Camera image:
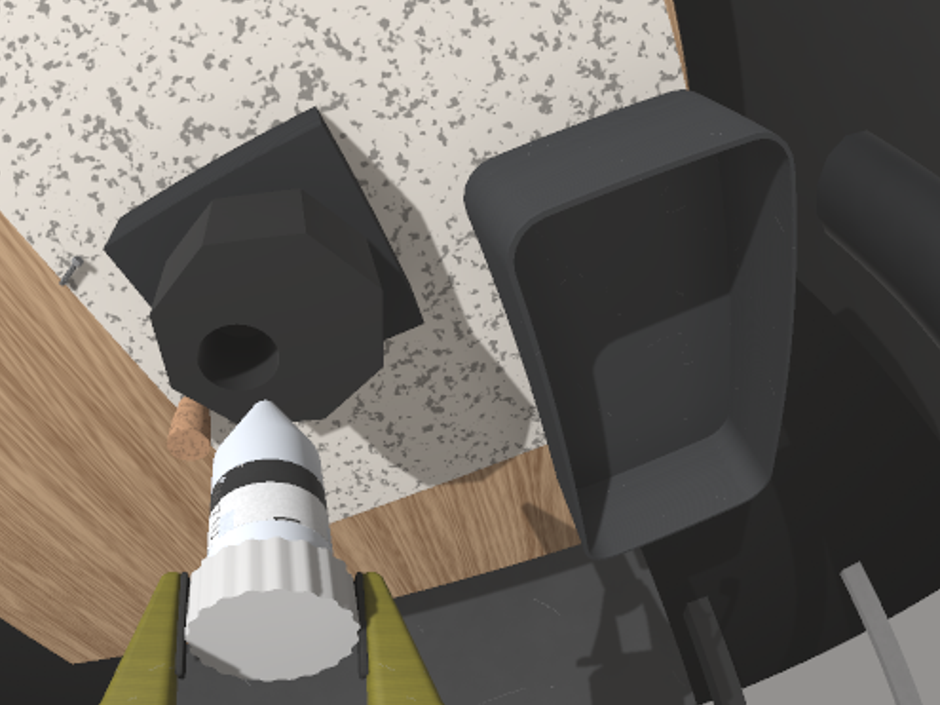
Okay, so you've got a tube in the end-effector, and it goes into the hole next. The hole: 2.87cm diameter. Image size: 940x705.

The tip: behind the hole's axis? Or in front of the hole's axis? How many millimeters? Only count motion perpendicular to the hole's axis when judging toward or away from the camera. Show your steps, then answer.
Tip at [265, 410], hole at [238, 358]
Gap along the axis ≈ 36.8 mm
Pushed straight in, it lands at [266, 338]
Its miss has a component of 22.0 px toward the viewer
Scale that way ≈ 2.37 px/mm
Offset = 22.0 / 2.37 = 9.3 mm
Final answer: in front, 9.3 mm
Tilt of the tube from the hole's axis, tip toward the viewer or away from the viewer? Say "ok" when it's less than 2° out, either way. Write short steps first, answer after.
Tip at [265, 410]
50 mm back along its center line: [269, 540]
If it were straight, that would be at [263, 553]
The difference has a component of 12.4 px toward the viewer
At about 2.51 px/mm, that's 12.4 / 2.51 = 4.9 mm
Its rear end leans asin(4.9 / 50) = 6° that way, so its tip points away from the viewer
Final answer: away
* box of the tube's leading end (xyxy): [253, 400, 276, 419]
